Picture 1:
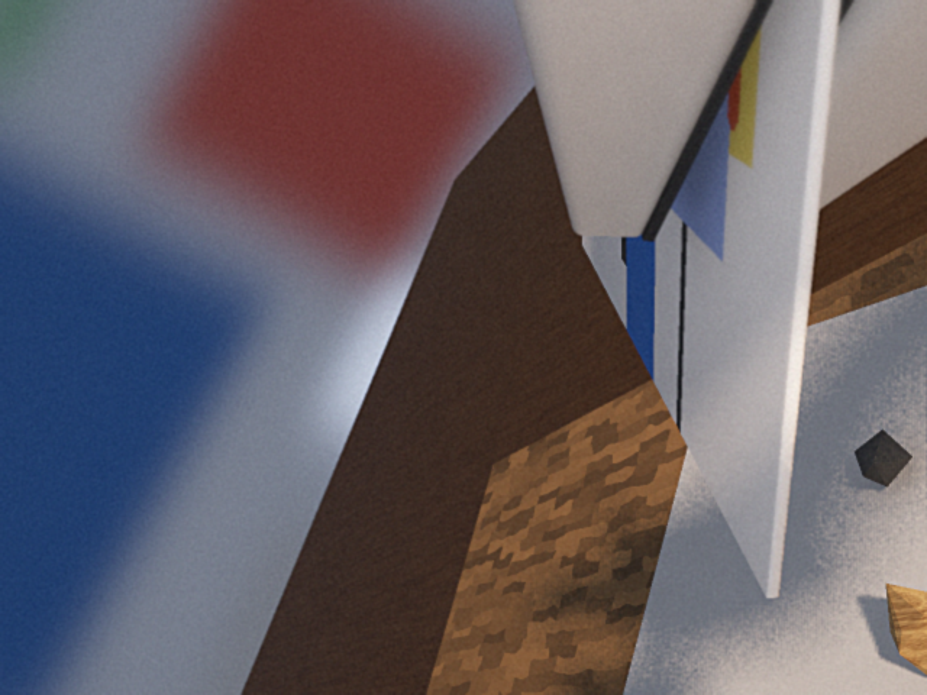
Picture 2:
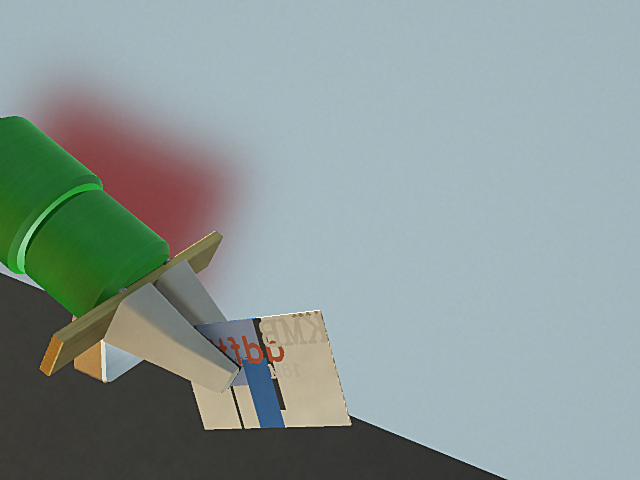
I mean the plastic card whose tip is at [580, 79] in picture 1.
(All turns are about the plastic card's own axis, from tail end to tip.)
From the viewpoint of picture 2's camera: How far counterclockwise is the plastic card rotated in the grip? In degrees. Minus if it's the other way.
-7
